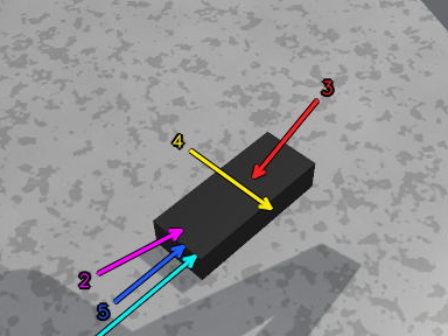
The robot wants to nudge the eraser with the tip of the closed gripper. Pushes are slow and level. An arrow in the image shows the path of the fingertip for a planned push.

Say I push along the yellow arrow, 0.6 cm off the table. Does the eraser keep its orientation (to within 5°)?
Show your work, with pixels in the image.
The push goes from [191, 150] to [270, 208].
In the image, it goes mostly right.
The center of mass is at [236, 202].
The push's line passes above the center of mass.
Pushing right, above the center of mass, turns it clockwise.
Answer: No
